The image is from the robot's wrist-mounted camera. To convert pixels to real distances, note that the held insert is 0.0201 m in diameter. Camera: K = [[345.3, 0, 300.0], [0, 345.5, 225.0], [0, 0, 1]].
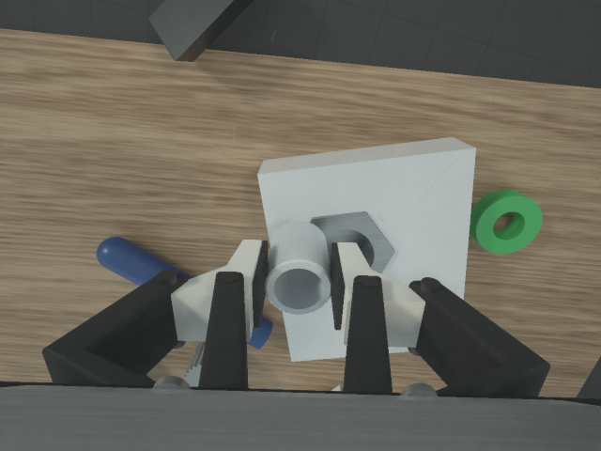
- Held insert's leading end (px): [299, 245]
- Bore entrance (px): [343, 257]
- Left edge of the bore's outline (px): [312, 259]
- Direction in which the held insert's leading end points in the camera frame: [0.00, -0.44, 0.90]
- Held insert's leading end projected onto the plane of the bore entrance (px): [299, 233]
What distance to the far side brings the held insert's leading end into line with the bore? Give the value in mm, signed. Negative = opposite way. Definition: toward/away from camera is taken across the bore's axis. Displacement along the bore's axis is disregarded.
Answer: +12.1
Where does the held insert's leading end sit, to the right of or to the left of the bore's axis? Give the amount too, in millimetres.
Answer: 16.3 mm left
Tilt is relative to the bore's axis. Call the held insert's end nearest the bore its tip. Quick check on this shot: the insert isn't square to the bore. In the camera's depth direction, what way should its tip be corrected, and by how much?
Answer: Away from the camera, 2°
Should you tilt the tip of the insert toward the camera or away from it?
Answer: away
